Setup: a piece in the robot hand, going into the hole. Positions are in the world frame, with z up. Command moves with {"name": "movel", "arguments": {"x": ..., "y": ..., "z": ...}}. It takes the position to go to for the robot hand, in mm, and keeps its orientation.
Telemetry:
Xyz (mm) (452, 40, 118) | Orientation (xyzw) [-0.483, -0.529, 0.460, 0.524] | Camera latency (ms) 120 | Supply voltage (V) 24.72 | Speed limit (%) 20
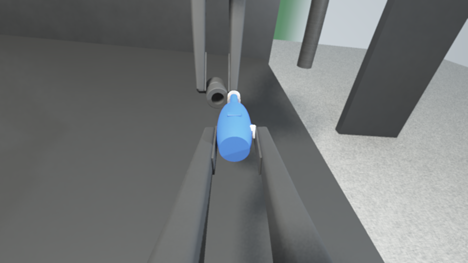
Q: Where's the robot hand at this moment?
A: (452, 40, 118)
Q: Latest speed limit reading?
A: 20%
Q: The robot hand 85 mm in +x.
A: {"name": "movel", "arguments": {"x": 537, "y": 40, "z": 118}}
